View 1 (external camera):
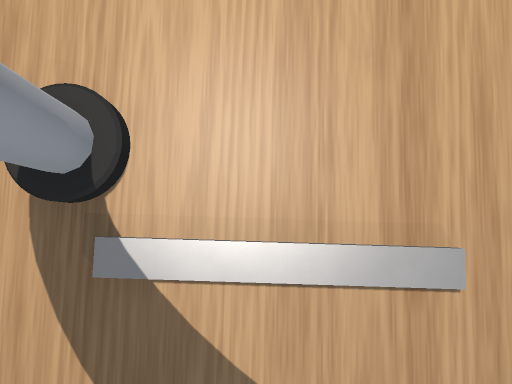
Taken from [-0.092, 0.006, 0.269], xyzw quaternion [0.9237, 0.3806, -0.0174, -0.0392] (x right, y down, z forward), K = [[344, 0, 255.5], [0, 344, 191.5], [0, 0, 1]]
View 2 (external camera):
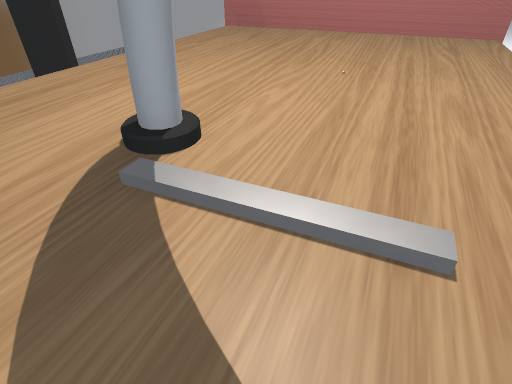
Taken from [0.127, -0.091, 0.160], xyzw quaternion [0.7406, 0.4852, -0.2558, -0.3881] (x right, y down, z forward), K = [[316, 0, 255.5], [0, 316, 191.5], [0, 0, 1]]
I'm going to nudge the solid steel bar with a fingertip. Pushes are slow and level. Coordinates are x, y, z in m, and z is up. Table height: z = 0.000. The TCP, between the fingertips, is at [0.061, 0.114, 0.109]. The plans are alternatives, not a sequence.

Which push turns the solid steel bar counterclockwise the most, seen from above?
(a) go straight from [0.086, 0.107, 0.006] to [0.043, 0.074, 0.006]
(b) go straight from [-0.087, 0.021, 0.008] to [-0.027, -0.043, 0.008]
(b)
